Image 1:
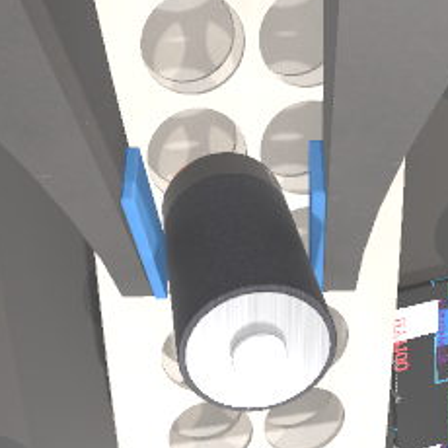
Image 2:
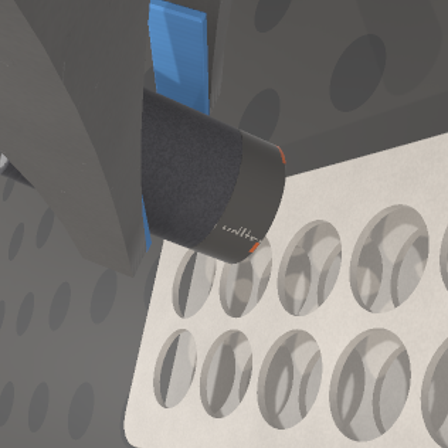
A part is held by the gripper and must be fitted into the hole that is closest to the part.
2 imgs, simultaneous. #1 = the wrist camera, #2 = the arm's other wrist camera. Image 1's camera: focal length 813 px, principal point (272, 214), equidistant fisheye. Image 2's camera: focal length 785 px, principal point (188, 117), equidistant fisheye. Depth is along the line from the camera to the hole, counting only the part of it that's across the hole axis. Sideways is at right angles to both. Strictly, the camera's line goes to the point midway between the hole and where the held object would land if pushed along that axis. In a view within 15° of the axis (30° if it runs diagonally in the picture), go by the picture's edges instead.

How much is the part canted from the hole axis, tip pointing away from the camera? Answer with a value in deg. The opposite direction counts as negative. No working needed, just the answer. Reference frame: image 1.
-5
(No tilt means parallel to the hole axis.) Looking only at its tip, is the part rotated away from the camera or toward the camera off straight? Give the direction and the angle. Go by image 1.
Toward the camera, 5°
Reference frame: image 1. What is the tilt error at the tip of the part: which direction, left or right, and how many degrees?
Right, 6°
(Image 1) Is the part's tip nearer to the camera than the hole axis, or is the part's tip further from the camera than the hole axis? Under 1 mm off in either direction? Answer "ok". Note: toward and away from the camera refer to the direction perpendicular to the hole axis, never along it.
nearer
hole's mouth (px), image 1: (197, 157)
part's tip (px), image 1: (223, 207)
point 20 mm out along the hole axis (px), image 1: (209, 182)
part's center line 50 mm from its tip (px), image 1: (258, 353)
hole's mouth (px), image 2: (387, 258)
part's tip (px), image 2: (252, 204)
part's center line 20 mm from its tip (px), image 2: (165, 168)
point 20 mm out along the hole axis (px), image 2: (323, 235)
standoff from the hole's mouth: 40.8 mm
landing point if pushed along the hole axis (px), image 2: (392, 256)
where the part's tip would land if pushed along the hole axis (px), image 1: (195, 150)
